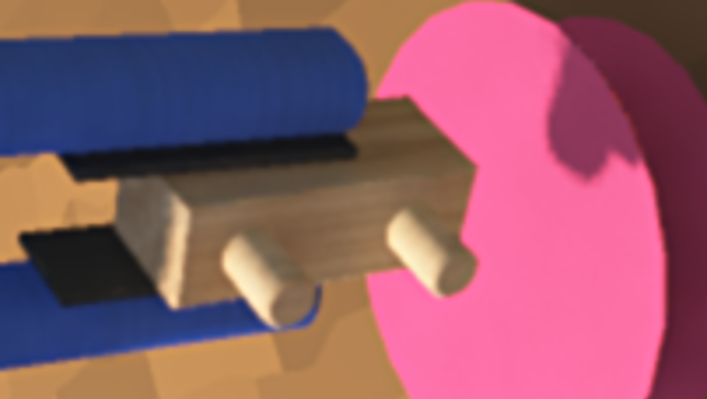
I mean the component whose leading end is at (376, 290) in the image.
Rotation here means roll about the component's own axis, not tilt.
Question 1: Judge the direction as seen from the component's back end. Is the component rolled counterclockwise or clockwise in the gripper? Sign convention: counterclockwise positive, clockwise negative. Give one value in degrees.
-2
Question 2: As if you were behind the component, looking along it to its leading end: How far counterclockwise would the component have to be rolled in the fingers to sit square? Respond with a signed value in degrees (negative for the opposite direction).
+2
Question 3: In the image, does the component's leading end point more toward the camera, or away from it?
toward
